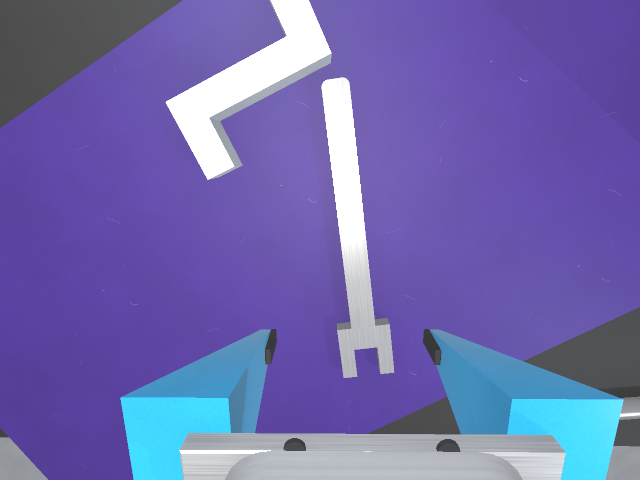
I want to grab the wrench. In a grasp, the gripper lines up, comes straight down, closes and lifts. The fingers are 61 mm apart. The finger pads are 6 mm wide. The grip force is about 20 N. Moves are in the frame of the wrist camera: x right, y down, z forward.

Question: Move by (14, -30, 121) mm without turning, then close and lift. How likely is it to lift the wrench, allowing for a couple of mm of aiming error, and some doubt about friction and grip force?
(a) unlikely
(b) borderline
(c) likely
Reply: b
